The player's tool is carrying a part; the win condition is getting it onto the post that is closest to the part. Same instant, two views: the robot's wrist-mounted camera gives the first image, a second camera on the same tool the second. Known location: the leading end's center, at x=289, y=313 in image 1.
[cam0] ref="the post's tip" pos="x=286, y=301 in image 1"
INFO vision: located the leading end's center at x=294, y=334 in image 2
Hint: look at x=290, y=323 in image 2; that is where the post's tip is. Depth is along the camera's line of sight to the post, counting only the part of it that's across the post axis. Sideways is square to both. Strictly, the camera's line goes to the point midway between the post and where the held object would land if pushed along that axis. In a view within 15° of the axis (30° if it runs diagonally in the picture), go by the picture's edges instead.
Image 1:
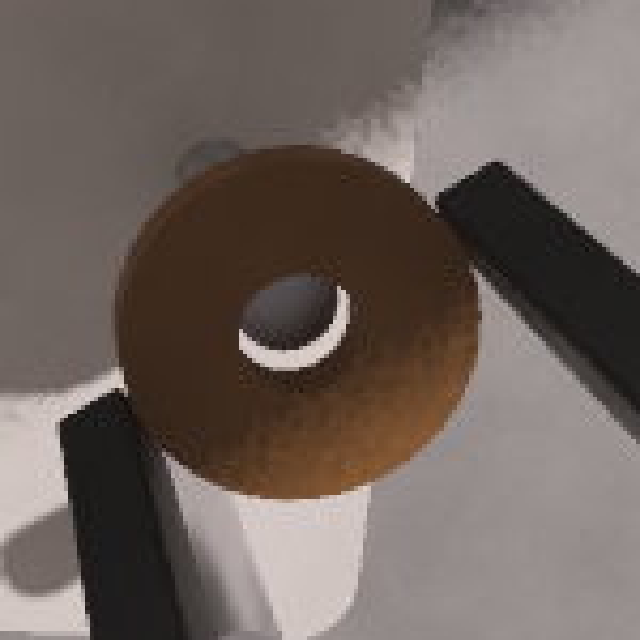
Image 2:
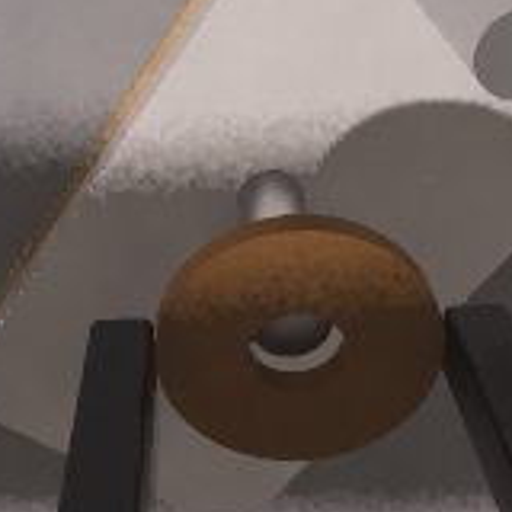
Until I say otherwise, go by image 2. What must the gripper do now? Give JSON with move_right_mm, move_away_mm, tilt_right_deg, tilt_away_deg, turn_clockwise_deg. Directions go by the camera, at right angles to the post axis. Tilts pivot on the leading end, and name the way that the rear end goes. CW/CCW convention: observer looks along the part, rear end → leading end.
{"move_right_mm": -0.4, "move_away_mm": -0.1, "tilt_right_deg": 0, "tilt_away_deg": 0, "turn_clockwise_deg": 0}
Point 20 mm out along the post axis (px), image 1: x=337, y=392
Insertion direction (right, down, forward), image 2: [0.03, -0.47, 0.88]
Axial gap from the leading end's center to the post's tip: 0.0027 m
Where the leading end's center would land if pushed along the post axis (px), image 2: x=293, y=323
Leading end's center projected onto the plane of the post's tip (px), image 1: x=283, y=303
